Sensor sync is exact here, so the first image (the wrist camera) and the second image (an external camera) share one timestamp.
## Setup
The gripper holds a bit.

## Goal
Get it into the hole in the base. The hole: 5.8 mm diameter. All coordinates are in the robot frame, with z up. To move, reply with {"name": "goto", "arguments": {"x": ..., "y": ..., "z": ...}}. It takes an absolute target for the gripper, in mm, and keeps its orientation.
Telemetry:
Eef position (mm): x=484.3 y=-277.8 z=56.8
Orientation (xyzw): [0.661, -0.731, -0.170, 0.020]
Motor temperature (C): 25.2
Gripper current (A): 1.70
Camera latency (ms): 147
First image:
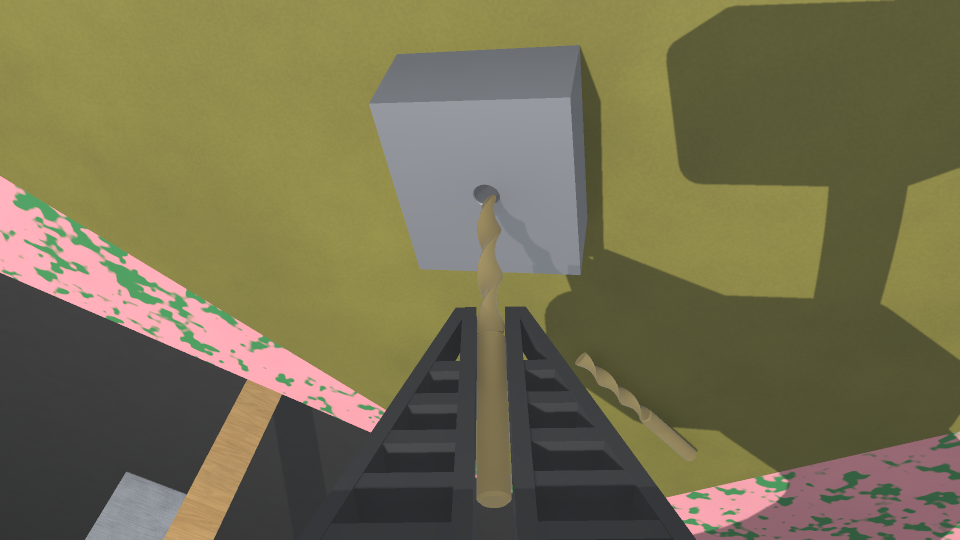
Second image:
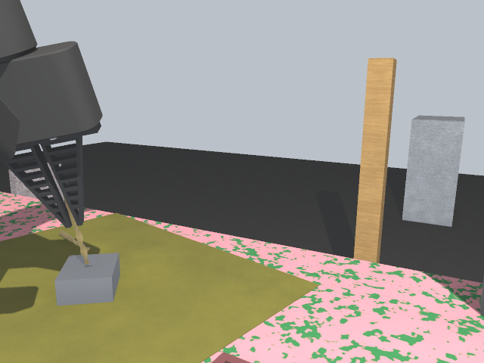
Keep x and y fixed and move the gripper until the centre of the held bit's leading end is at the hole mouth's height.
{"name": "goto", "arguments": {"x": 484.3, "y": -277.8, "z": 54.7}}

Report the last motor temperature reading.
25.2 C
